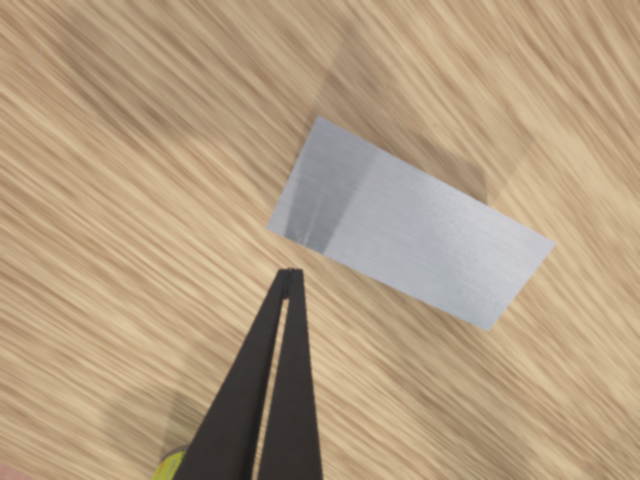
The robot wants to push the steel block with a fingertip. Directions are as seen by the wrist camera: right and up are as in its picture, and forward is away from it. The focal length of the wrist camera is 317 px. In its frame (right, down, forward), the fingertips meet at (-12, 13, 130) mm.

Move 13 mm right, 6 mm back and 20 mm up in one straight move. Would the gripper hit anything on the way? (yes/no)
yes

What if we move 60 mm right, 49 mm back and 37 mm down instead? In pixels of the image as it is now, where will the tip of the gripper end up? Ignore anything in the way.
(506, 434)

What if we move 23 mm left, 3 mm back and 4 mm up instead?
(231, 263)

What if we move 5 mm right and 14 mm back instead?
(301, 276)

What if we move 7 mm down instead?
(291, 288)

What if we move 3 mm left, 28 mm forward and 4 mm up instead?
(290, 259)

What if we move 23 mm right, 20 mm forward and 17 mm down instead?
(342, 302)

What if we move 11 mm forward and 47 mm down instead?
(293, 375)

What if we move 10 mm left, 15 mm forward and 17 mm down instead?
(273, 306)
